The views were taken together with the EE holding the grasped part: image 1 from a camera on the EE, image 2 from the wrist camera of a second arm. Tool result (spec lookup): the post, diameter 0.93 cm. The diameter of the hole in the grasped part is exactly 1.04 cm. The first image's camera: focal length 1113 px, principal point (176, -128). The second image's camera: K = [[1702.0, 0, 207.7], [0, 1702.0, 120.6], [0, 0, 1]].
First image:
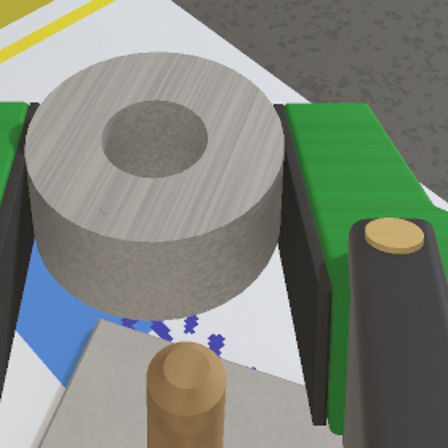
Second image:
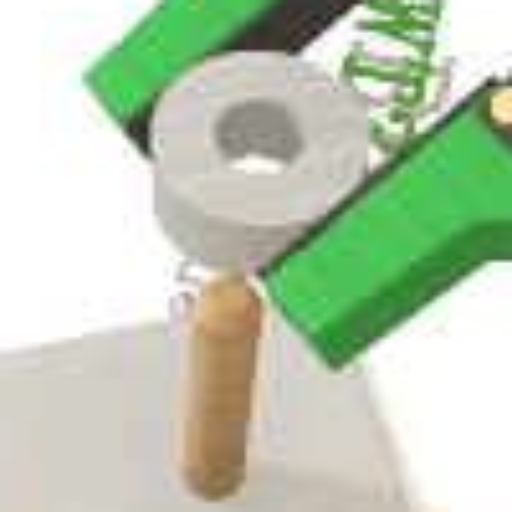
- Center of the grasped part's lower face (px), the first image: (157, 216)
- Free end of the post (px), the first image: (186, 367)
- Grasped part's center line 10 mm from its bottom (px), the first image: (154, 145)
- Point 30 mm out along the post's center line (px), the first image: (189, 191)
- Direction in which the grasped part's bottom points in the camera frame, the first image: [0.02, 0.85, 0.53]
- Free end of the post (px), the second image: (228, 296)
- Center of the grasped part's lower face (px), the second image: (255, 191)
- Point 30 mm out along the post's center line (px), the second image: (241, 154)
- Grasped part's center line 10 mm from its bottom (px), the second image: (259, 140)
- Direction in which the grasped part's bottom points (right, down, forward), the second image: [-0.03, 0.61, 0.79]
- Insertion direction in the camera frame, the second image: [-0.04, 0.64, 0.77]
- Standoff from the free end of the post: 26.2 mm
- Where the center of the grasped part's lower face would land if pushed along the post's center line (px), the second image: (243, 313)
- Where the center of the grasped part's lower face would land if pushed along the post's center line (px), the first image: (158, 367)
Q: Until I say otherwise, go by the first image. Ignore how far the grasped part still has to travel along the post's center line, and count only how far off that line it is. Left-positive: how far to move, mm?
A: -3.2 mm
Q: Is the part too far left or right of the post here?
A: left
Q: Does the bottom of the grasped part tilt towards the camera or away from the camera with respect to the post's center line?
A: Towards
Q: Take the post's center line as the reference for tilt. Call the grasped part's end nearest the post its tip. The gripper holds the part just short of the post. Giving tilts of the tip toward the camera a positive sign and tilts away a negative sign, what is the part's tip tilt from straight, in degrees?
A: +2°
